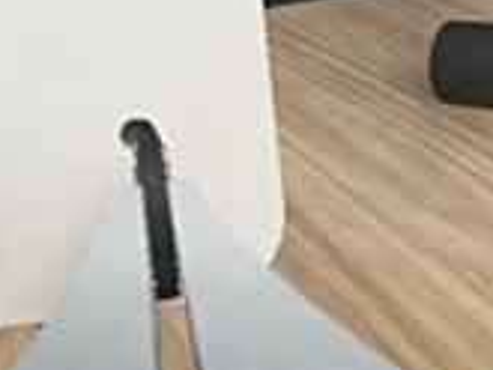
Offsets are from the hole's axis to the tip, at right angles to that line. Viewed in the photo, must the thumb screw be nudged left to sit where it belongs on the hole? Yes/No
Yes

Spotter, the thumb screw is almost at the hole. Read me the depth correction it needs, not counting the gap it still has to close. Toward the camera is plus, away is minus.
-5 mm

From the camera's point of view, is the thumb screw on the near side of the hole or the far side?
The near side.

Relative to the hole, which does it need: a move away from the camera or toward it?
away
